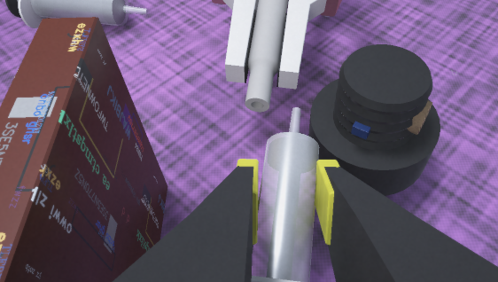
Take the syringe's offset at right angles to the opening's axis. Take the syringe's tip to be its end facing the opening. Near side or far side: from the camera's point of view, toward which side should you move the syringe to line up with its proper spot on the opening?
Far side
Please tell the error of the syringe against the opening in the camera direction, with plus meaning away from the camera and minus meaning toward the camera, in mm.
-2.5 mm
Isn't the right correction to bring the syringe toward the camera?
No
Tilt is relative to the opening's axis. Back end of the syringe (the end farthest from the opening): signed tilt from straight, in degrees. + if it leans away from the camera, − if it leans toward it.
-3°
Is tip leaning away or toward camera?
away
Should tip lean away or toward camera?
toward
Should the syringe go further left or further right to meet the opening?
left
